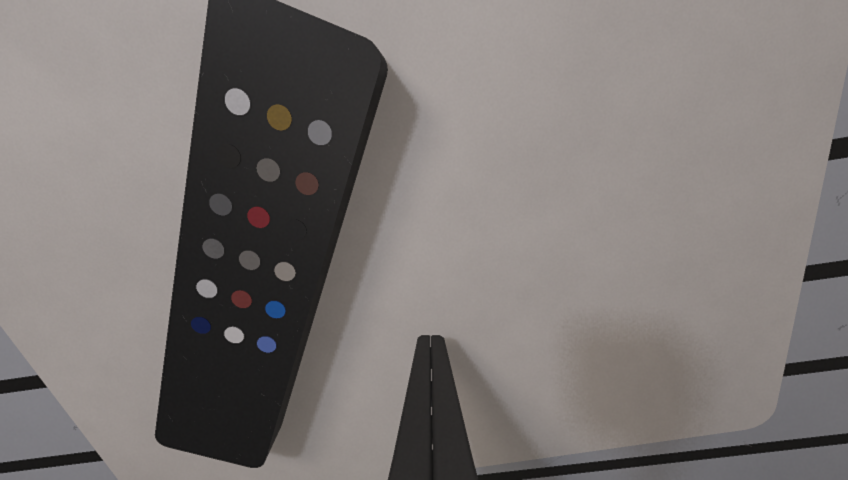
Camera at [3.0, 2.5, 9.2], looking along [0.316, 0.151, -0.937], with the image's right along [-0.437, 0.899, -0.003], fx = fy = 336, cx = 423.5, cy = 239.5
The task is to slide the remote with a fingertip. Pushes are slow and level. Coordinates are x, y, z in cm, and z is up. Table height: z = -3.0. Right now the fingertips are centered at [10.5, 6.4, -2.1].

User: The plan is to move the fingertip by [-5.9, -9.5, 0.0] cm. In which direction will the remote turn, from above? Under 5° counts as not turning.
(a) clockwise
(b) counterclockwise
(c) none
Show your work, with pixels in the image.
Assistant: The push goes from [430, 339] to [237, 80].
In the image, it goes mostly up.
The center of mass is at [256, 277].
The push's line passes right of the center of mass.
Pushing up, right of the center of mass, turns it counterclockwise.
Answer: b
